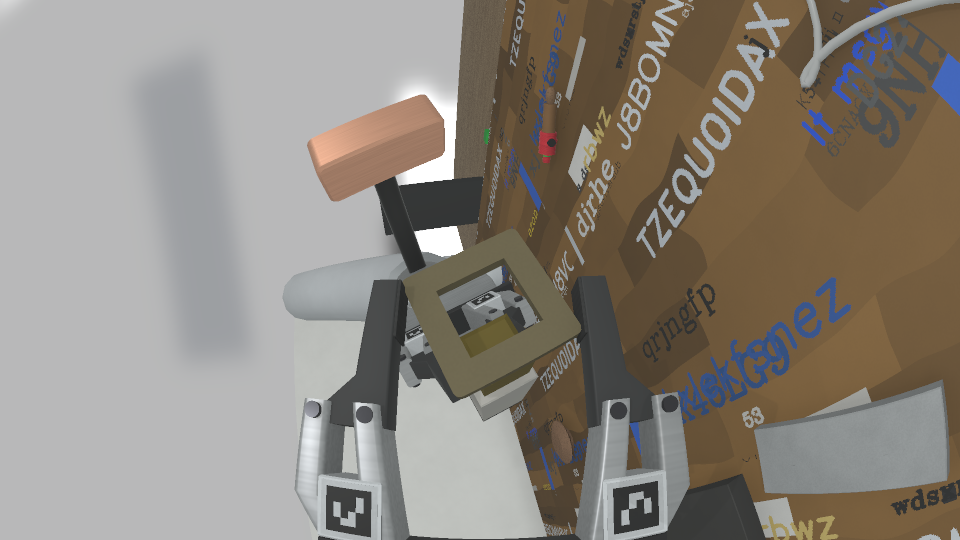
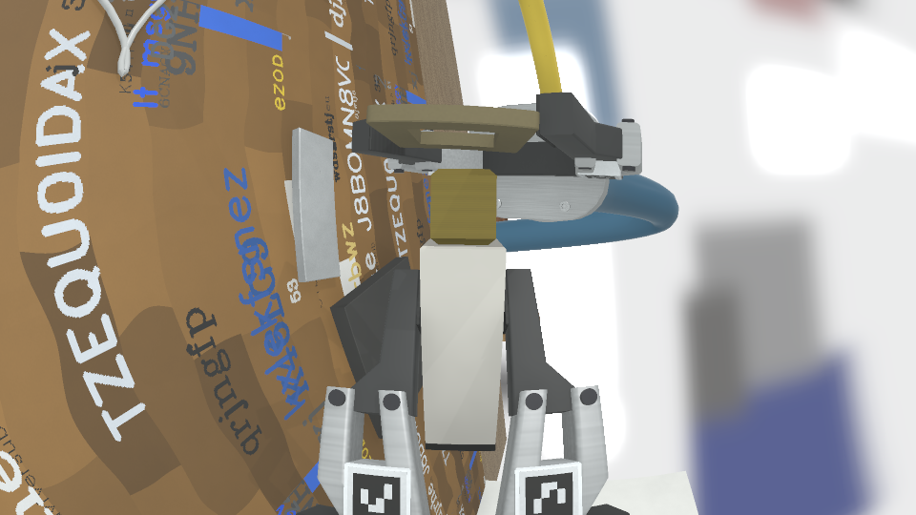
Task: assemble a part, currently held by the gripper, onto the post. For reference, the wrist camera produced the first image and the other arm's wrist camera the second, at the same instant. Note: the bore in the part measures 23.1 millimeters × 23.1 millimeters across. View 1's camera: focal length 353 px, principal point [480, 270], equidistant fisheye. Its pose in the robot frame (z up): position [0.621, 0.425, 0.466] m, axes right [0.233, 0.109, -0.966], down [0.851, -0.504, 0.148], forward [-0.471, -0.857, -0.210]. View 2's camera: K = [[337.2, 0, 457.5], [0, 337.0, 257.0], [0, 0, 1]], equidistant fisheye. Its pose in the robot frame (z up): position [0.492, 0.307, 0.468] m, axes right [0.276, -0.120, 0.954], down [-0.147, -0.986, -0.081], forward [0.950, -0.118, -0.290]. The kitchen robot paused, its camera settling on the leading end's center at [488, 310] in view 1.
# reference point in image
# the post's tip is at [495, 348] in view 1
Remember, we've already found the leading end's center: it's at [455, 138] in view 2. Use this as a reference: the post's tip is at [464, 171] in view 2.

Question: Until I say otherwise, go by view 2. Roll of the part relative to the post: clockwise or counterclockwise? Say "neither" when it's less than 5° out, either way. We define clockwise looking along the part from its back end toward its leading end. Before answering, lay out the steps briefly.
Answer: Across its leading end, its midline runs from [385, 137] to [526, 143]
Matched to the post, that would run from [384, 137] to [526, 143]
So it's rolled about 1° clockwise
Answer: neither
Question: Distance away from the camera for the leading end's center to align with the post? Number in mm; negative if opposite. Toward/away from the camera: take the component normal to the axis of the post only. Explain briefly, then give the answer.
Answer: View 2: leading end at [455, 138], post at [464, 171]
View 1: leading end at [488, 310], post at [495, 348]
Let g be the gap along the axis, d the offset away from view 2's camera, and s the offset to the right in view 2
s ≈ -2.7 mm
In view 2 it looks 9.3 mm out along the axis: 1.0 g - 0.1 d = 9.3
In view 1 it looks 11.0 mm out along the axis: 0.28 g - 0.79 d - 0.54 s = 11.0
Solving: g = 8.4 mm, d = -9.1 mm
Answer: 9.1
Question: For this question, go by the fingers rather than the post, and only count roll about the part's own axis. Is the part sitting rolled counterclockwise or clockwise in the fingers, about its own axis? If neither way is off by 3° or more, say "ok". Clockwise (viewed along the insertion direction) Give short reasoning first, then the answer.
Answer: Across its leading end, its midline runs from [385, 137] to [526, 143]
Square in the fingers, that would run from [399, 142] to [523, 136]
So it's rolled about 27° counterclockwise
Answer: Counterclockwise
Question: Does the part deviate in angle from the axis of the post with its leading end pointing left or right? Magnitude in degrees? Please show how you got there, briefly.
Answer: Leading end at [455, 138]
10 mm back along its center line: [457, 105]
If it were straight, that would be at [455, 105]
The difference has a component of 1.7 px right
At about 3.54 px/mm, that's 1.7 / 3.54 = 0.5 mm
Its back end leans asin(0.5 / 10) = 3° that way, so its leading end points left
Answer: 3° left
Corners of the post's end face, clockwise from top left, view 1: [464, 339], [504, 318], [527, 356], [486, 378]
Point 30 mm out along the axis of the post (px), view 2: [464, 79]
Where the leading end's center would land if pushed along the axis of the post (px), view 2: [454, 167]
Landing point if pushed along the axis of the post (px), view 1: [488, 320]
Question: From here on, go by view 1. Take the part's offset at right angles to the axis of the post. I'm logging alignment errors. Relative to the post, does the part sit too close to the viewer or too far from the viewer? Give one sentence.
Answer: It sits too far from the viewer.
